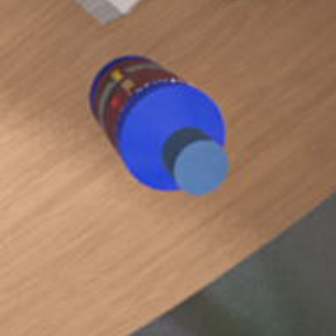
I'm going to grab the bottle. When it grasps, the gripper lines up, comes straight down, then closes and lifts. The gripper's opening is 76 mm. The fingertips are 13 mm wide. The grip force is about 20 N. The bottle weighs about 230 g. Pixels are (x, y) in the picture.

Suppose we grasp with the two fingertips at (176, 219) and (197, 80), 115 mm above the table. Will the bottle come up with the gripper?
Yes
